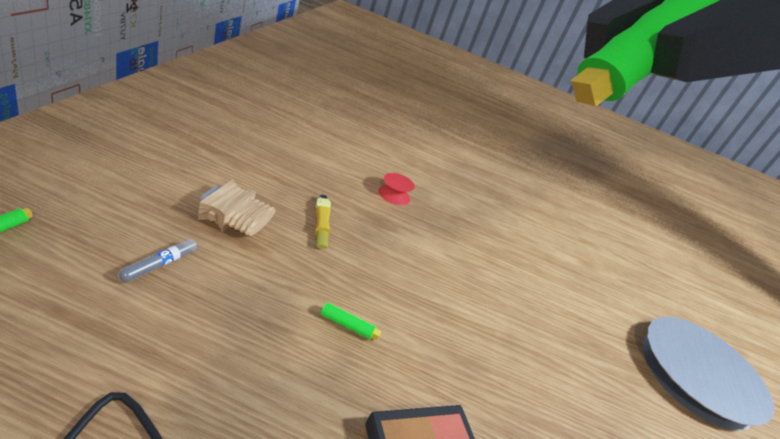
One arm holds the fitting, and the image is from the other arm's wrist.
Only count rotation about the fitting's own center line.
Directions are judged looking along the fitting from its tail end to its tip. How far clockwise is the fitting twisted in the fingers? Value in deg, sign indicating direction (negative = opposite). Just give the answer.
7
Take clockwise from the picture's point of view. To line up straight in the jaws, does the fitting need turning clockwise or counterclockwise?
Clockwise
